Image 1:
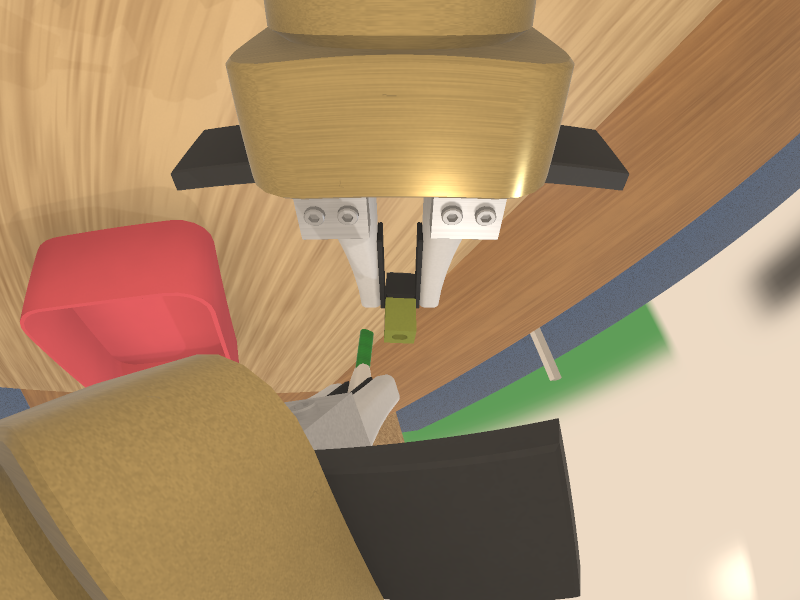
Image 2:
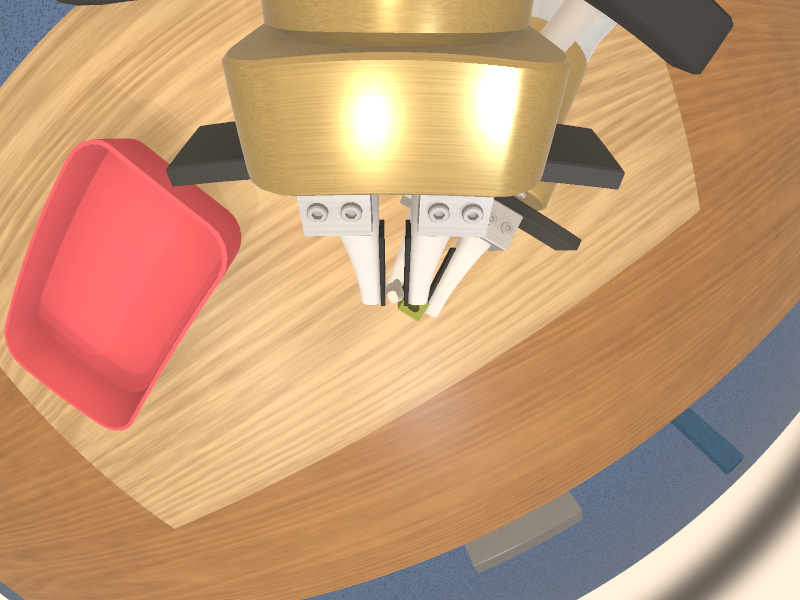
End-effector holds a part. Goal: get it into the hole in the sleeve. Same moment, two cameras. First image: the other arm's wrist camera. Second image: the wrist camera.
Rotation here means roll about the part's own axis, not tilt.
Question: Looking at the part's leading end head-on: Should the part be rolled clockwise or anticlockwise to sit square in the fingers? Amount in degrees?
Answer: 25.6 deg anticlockwise
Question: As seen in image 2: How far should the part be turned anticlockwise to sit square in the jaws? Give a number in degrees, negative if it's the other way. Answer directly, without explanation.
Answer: -25.6
